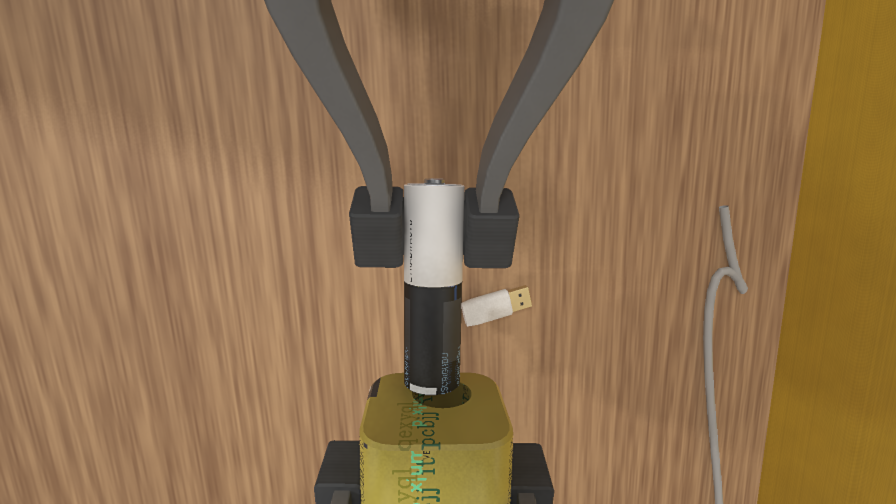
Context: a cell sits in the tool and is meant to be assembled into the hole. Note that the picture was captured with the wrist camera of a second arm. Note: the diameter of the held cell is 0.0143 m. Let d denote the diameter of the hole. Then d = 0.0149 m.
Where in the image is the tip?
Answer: (431, 382)
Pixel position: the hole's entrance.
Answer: (441, 392)
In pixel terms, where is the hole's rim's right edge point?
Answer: (471, 392)
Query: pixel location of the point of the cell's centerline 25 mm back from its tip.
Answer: (433, 287)
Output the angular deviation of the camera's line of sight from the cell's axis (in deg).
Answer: 63
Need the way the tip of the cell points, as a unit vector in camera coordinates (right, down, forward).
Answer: [-0.02, 0.98, 0.18]
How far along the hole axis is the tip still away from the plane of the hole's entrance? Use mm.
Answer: 0.9 mm
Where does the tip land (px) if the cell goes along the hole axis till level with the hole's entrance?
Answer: (431, 385)
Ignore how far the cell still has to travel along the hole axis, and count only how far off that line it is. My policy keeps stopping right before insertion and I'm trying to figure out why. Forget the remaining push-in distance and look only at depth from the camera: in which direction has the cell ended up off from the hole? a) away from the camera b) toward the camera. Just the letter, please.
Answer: a
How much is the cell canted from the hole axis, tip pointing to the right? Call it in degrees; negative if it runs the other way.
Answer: 0
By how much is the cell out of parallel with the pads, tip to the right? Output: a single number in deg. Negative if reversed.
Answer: 0
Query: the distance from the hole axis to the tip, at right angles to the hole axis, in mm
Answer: 4.4
